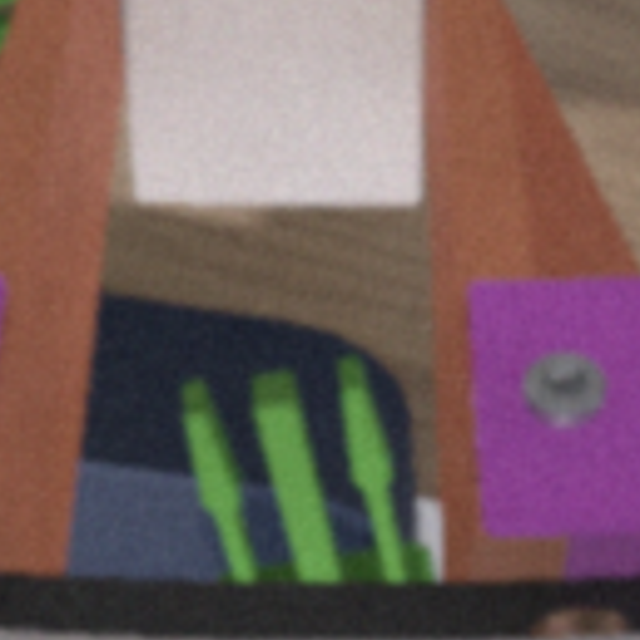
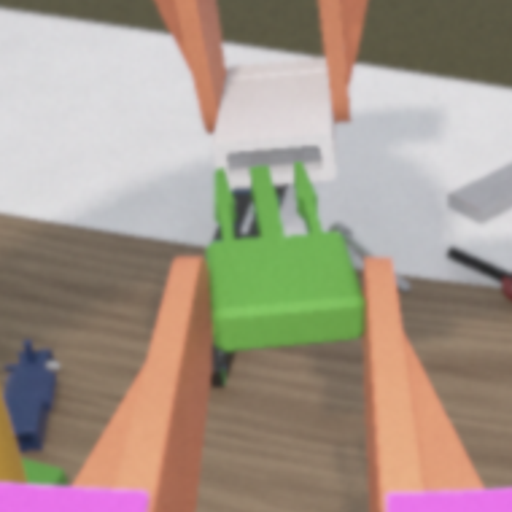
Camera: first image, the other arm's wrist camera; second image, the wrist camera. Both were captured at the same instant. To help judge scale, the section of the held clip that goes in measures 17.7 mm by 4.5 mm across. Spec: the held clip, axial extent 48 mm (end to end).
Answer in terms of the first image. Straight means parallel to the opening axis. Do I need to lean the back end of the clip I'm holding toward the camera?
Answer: No.

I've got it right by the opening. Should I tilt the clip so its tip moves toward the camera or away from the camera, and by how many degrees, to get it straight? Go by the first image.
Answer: Tip toward the camera, 4°

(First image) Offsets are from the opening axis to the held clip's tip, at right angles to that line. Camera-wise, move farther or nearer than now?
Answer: Farther

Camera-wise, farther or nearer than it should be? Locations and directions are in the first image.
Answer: Nearer

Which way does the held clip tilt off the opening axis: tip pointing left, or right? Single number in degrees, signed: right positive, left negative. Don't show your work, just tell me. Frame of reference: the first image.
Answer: -9

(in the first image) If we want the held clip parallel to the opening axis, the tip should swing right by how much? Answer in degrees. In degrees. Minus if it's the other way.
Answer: 9

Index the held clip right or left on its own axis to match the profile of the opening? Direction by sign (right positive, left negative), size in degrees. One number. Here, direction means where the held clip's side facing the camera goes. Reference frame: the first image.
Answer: -5

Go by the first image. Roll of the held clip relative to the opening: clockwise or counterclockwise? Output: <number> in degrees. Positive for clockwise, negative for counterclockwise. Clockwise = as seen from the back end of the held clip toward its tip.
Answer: 5
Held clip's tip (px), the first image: x=272, y=387
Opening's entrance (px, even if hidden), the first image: x=279, y=163
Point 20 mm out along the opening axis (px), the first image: x=283, y=321
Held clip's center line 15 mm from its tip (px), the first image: x=300, y=496
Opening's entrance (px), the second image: x=274, y=161
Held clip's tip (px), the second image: x=259, y=176
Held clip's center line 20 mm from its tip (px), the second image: x=270, y=230
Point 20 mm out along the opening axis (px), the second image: x=269, y=216
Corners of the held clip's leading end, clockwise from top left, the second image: x=214, y=168, x=302, y=161, x=303, y=183, x=216, y=190
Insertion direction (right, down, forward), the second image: [-0.01, -0.46, 0.89]
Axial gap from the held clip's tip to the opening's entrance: 19.9 mm
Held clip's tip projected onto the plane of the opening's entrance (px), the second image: x=265, y=124
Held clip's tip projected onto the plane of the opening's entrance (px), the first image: x=266, y=229
